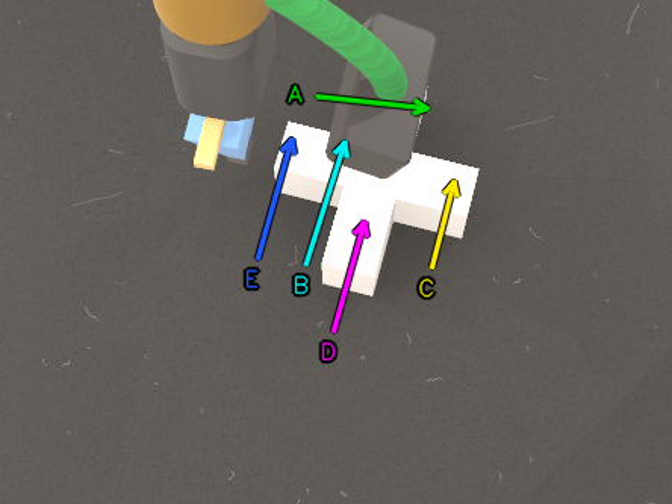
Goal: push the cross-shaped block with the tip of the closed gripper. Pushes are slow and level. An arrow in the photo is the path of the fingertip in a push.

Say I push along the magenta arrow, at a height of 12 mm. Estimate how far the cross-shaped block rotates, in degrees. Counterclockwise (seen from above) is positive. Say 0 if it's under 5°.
0
